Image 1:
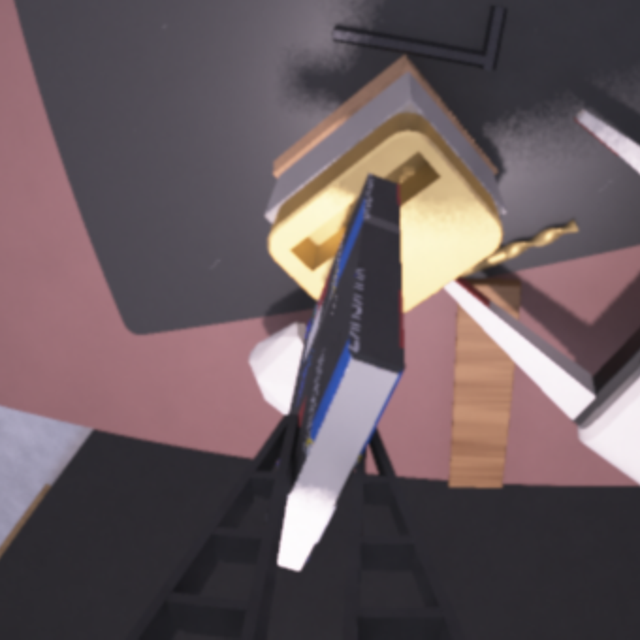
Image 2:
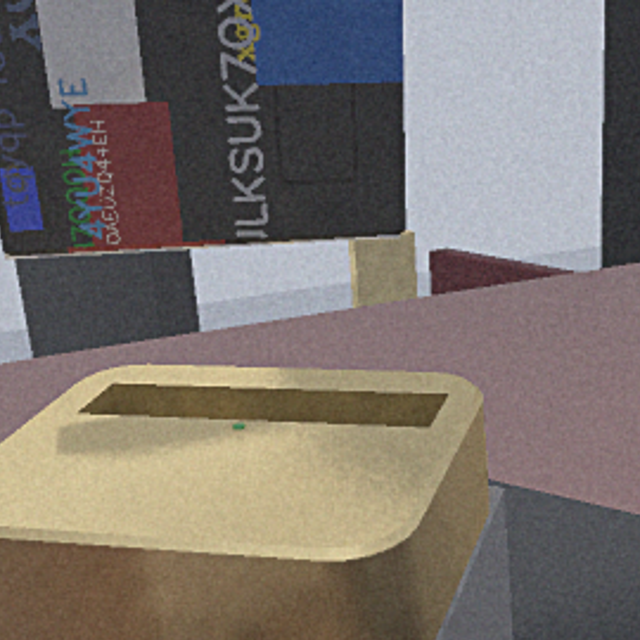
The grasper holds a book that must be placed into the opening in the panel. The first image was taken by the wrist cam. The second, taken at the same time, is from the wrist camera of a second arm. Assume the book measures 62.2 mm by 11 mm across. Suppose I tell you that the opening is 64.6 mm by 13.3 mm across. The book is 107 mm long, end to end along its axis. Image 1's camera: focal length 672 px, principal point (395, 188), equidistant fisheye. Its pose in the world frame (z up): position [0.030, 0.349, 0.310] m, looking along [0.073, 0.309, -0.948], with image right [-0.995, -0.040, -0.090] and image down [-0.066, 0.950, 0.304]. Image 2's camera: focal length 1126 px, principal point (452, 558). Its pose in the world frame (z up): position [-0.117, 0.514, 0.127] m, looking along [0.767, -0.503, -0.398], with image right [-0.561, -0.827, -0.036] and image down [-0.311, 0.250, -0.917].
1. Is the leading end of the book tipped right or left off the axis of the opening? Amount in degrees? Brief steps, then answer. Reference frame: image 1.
Leading end at (351, 258)
50 mm back along its center line: (340, 334)
If it were straight, that would be at (342, 349)
The difference has a component of 2.8 px left
At about 3.63 px/mm, that's 2.8 / 3.63 = 0.8 mm
Its rear end leans asin(0.8 / 50) = 1° that way, so its leading end points right
Answer: Right, 1°
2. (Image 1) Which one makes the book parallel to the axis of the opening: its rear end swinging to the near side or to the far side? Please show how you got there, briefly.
If it were straight, the book would be seen about 31° from end-on
It's seen about 25° from end-on
Its rear end leans 31 - 25 = 6° to the near side, so its leading end points to the far side
Answer: Far side
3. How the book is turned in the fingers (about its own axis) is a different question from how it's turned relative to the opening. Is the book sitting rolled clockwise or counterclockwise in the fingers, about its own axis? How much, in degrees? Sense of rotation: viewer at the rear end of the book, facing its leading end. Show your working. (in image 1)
Across its leading end, its midline runs from (338, 253) to (363, 262)
Square in the fingers, that would run from (338, 257) to (364, 258)
So it's rolled about 21° clockwise
Answer: Clockwise, 21°
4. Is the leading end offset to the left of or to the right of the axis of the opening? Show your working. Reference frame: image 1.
Leading end at (351, 258), opening at (362, 214)
Gap along the axis ≈ 28.3 mm
Pushed straight in, it lands at (355, 219)
Its miss has a component of 7.3 px left
Scale that way ≈ 2.65 px/mm
Offset = 7.3 / 2.65 = 2.8 mm
Answer: Left
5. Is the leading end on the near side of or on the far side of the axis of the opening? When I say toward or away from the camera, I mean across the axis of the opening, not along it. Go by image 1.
Far side
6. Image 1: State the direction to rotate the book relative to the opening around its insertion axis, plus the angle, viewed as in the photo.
clockwise, 29°
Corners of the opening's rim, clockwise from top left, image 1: (289, 250), (418, 150), (441, 176), (312, 272)
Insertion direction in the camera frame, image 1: [-0.01, -0.42, 0.91]
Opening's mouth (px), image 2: (260, 403)
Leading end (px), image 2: (210, 241)
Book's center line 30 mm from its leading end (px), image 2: (191, 37)
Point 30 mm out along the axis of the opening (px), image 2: (229, 231)
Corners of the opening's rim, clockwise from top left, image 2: (75, 413), (112, 383), (449, 394), (429, 427)
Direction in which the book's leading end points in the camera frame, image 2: [0.00, 0.88, 0.47]
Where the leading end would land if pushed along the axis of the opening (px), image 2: (241, 402)
